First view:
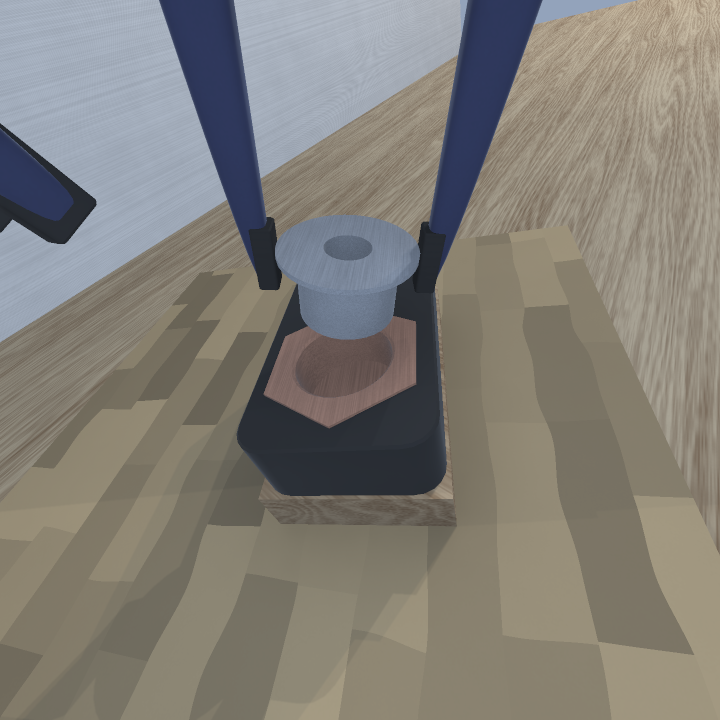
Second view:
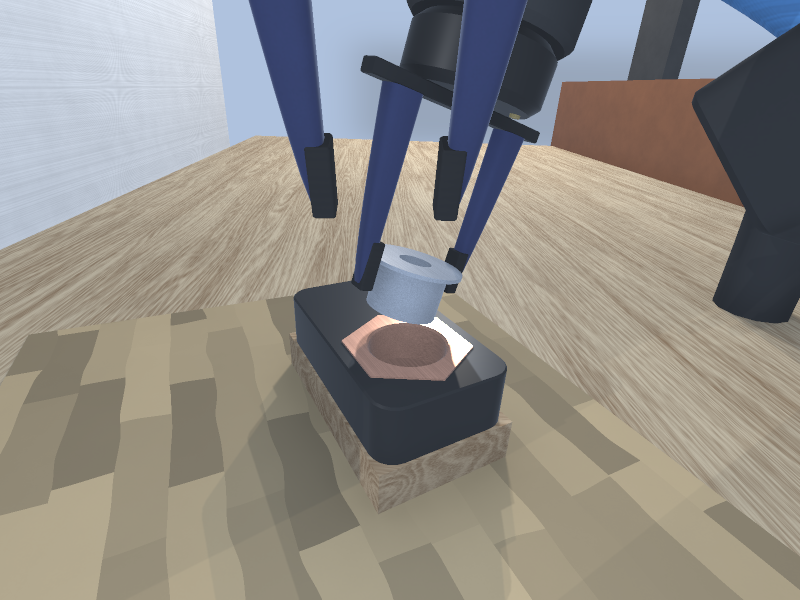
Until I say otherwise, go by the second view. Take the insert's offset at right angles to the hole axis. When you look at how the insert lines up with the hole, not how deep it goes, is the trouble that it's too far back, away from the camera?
Yes
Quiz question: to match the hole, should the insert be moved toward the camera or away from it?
Toward it
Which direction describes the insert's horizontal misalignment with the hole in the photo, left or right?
Left
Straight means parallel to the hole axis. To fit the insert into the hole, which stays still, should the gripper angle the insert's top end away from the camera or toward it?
Angle the top end 7 degrees toward the camera.
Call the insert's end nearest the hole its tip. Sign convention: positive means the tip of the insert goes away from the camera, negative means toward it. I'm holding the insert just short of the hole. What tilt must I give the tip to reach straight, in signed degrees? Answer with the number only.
7
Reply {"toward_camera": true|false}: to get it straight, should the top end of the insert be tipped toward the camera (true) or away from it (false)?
{"toward_camera": true}
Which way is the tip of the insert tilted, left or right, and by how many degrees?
Left, 14 degrees
